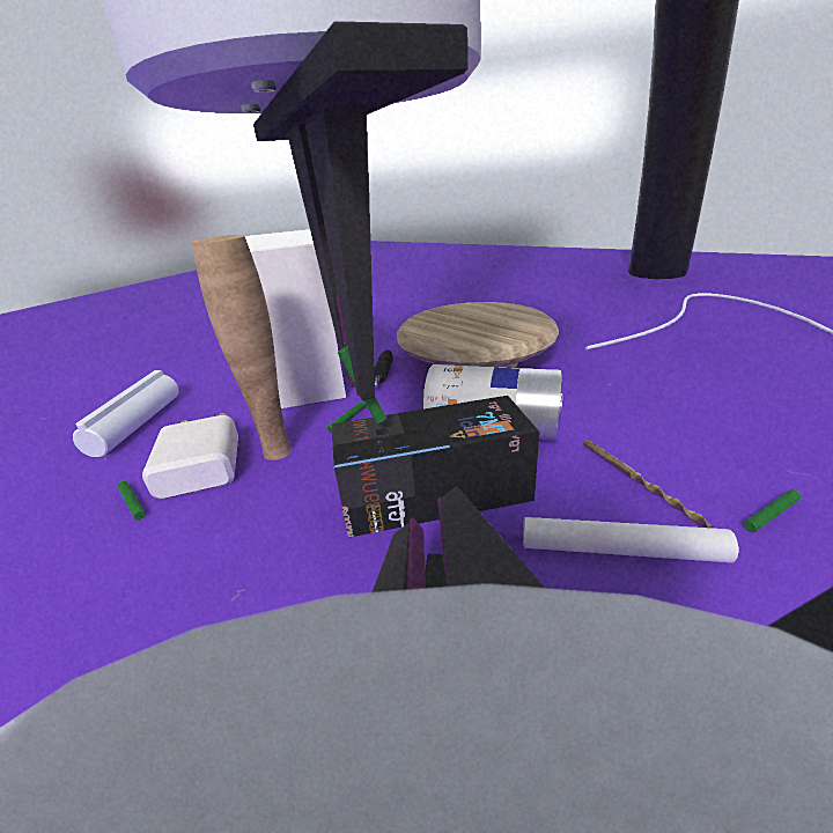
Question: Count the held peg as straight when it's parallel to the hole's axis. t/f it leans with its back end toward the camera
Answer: false
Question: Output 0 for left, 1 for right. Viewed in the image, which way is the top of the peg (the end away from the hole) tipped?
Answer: 0
